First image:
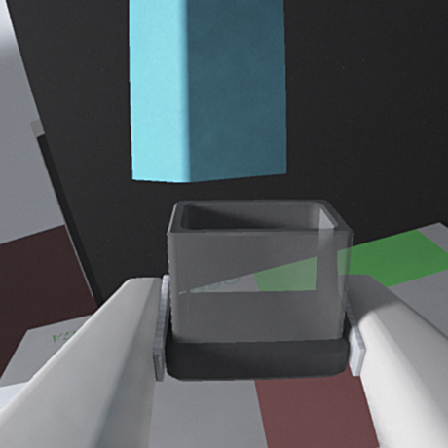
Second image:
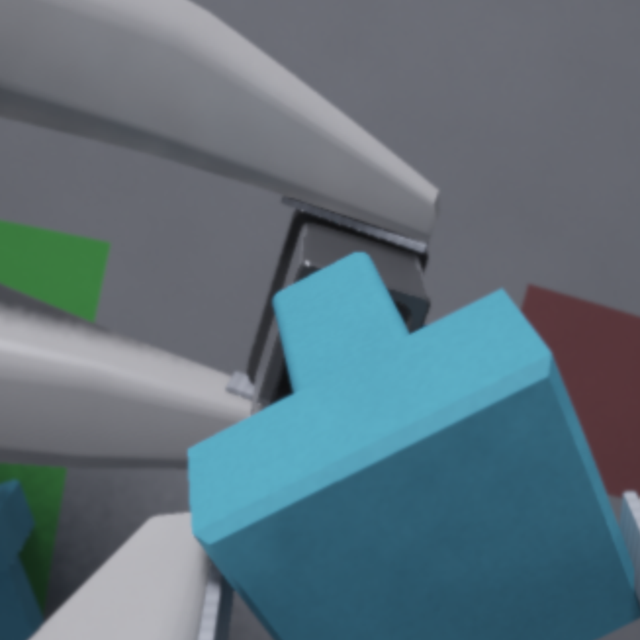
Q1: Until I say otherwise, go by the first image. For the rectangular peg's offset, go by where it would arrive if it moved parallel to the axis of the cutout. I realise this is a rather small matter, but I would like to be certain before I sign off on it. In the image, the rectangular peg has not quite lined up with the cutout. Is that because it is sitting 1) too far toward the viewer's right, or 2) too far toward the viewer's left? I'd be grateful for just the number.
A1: 2
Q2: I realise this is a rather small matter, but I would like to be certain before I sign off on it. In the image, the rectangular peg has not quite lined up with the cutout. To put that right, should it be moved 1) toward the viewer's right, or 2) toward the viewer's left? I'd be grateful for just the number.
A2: 1
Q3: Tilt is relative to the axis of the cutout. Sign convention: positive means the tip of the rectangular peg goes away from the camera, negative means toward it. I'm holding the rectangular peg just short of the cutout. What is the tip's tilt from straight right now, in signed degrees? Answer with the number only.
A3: -8
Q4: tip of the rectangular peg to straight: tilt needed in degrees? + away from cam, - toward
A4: +8°
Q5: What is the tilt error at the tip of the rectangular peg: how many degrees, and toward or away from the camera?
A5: 8° toward the camera
